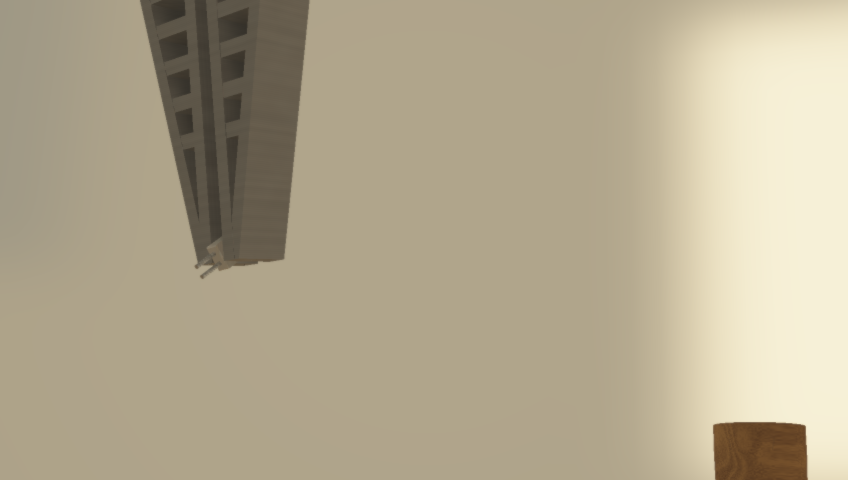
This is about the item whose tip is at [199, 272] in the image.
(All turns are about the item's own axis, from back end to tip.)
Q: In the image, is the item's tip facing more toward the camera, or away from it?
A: Toward
